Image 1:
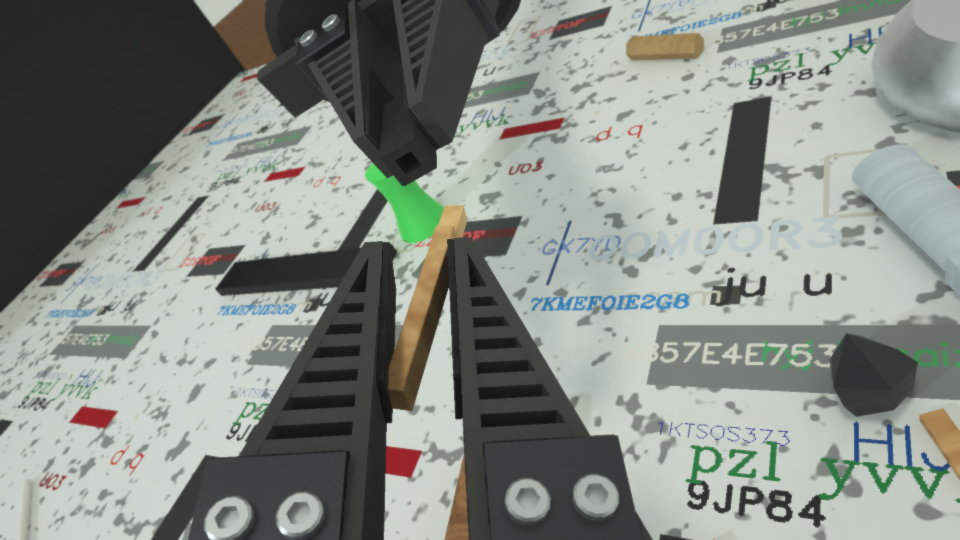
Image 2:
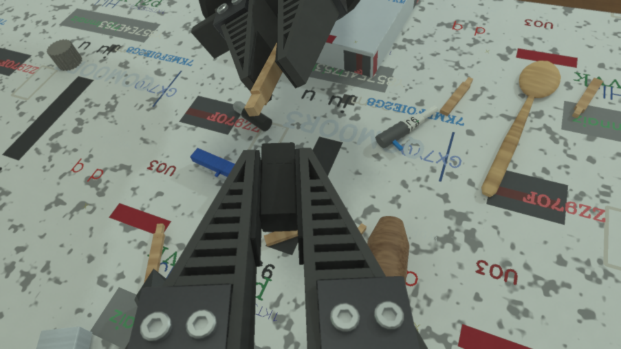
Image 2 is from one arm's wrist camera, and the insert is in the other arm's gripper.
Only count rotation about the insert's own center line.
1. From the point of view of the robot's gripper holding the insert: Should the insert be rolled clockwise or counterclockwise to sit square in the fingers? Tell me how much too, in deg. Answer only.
Clockwise, 10°
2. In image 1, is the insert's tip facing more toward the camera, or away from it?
Away
